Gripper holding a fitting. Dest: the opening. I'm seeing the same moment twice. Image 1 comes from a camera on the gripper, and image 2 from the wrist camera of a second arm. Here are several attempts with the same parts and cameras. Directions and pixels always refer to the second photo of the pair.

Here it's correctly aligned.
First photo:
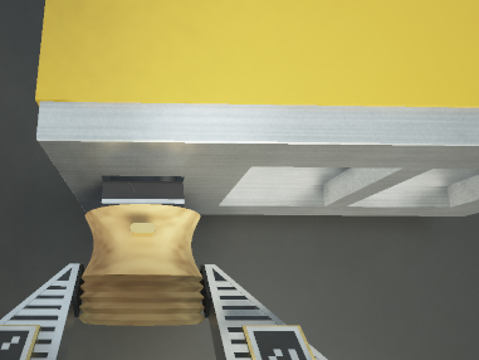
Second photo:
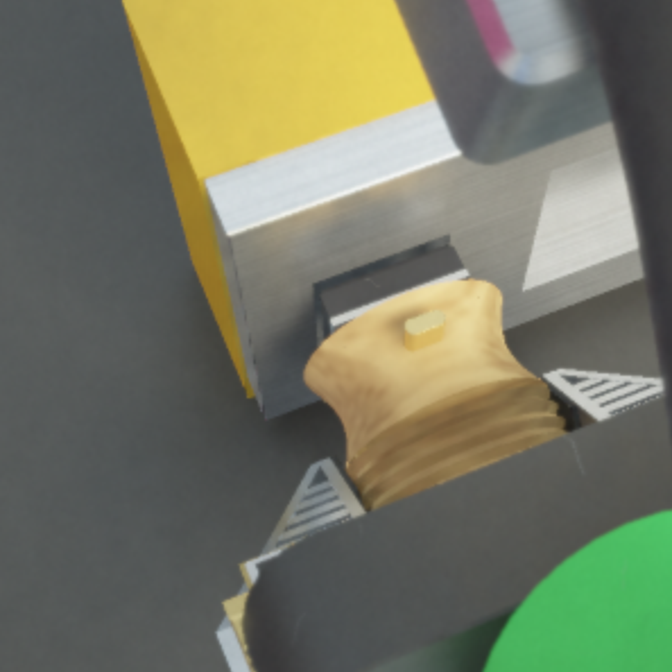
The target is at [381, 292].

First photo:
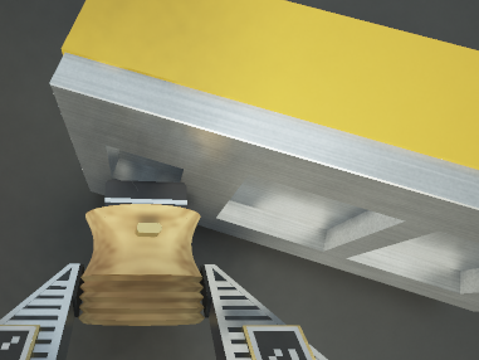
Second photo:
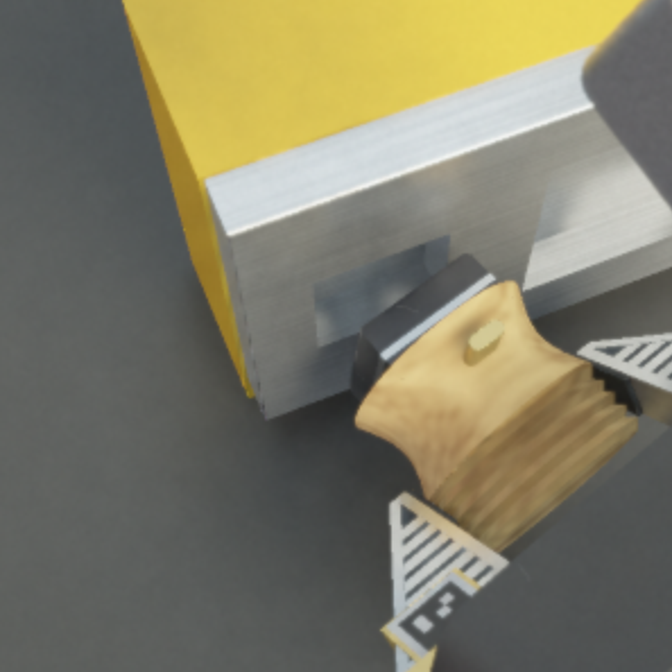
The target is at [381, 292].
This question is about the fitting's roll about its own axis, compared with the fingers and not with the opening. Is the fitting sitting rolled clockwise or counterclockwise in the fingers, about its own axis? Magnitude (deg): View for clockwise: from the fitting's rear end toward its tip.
4.5° clockwise
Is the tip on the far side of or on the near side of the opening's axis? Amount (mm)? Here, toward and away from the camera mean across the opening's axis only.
1.1 mm to the far side

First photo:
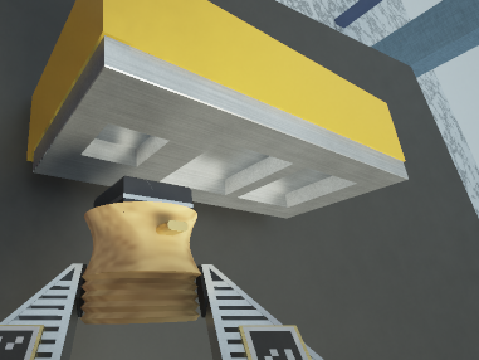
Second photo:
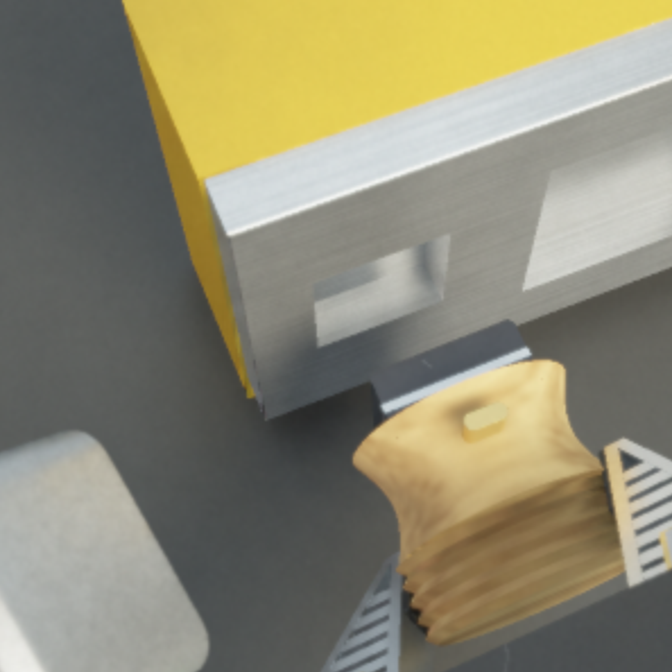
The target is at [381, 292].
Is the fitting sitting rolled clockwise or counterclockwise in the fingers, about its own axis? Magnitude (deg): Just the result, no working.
28.0° clockwise
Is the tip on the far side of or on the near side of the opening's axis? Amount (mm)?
10.4 mm to the near side

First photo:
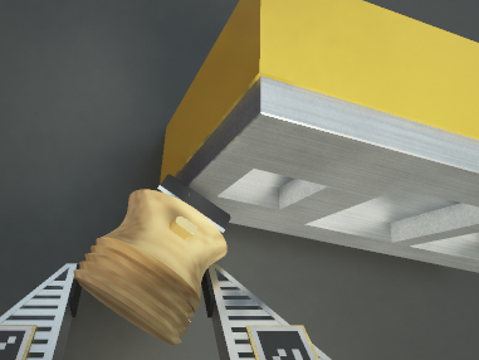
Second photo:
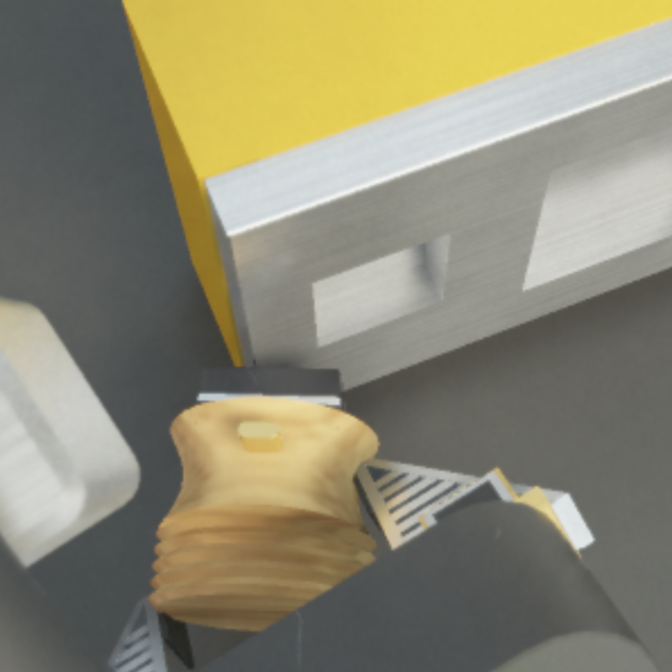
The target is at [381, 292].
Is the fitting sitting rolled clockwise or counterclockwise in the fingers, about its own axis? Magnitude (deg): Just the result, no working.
14.7° clockwise
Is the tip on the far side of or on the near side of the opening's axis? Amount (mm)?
11.9 mm to the far side
